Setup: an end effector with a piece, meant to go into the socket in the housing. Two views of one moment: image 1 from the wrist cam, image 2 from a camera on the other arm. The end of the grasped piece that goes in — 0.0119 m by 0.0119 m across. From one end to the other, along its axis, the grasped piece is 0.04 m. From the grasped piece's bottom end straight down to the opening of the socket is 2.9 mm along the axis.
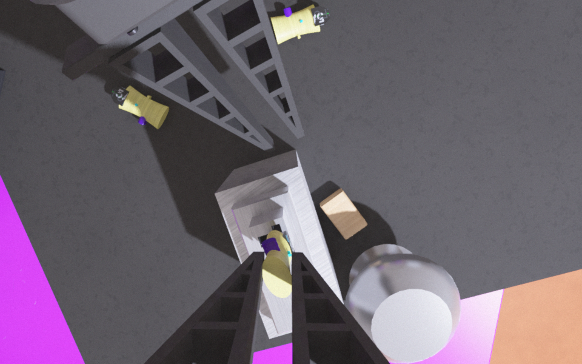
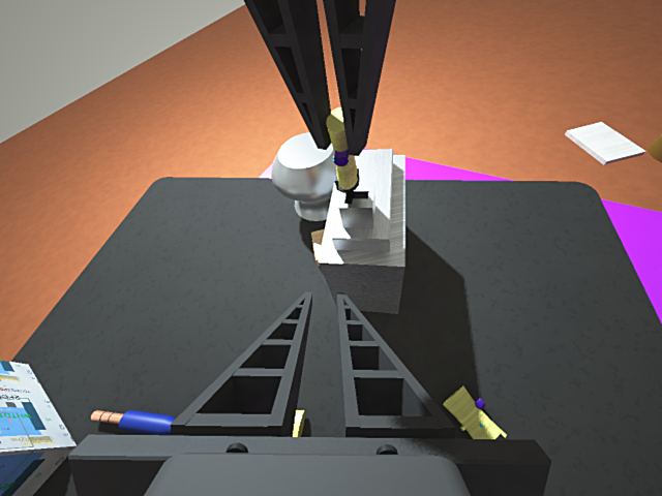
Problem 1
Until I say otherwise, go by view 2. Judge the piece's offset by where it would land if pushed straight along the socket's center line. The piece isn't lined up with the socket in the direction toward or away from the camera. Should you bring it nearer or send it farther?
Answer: Nearer
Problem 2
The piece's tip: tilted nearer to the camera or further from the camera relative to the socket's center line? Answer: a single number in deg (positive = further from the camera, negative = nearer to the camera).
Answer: 0
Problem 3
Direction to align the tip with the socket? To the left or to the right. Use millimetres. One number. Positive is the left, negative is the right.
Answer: -3.6
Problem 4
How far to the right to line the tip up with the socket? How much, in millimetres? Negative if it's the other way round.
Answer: +3.6
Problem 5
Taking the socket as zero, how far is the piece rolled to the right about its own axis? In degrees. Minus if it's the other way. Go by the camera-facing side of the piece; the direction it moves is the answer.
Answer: +3
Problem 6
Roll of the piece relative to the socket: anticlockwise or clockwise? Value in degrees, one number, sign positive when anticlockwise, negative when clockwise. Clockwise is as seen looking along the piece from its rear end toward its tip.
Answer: +3
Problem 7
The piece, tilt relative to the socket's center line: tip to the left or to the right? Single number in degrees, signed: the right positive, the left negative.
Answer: 0
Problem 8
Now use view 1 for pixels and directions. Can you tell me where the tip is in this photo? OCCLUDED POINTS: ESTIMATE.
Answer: [279, 241]
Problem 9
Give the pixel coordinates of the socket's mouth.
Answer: [271, 238]
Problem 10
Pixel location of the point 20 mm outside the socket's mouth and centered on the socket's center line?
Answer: [269, 254]
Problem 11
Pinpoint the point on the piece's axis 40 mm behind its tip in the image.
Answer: [277, 277]
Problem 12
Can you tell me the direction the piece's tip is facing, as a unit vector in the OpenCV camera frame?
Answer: [-0.01, -0.21, 0.98]
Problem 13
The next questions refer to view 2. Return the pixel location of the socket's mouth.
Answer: [356, 195]
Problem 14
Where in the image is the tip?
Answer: [349, 189]
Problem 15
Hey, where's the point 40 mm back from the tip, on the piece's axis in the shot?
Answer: [339, 119]
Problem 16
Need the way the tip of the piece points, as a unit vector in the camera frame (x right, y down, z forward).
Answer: [0.16, 0.56, 0.82]
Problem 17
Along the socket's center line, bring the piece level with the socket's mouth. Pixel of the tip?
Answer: [350, 193]
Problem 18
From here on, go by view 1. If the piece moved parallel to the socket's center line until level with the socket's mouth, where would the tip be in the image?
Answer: [279, 239]
